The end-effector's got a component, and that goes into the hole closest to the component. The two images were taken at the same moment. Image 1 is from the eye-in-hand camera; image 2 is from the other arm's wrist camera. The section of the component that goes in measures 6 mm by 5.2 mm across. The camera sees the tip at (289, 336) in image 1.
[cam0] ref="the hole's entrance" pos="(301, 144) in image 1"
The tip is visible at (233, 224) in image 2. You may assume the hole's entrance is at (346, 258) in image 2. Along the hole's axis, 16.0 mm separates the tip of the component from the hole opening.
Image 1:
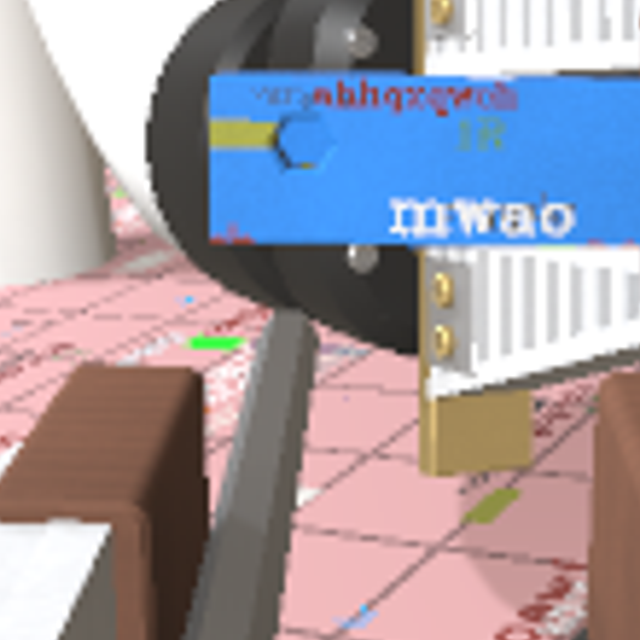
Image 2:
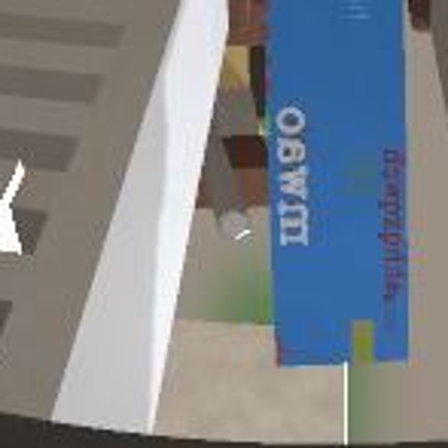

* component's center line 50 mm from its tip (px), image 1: (241, 581)
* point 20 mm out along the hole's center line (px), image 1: (288, 159)
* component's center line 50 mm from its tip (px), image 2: (210, 146)
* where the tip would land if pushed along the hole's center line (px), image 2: (228, 261)
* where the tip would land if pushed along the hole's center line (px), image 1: (300, 308)
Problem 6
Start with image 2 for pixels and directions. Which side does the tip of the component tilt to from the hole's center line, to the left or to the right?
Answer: right
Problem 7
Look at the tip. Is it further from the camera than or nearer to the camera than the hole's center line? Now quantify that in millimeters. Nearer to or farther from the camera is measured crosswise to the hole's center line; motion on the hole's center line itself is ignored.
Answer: 0 mm
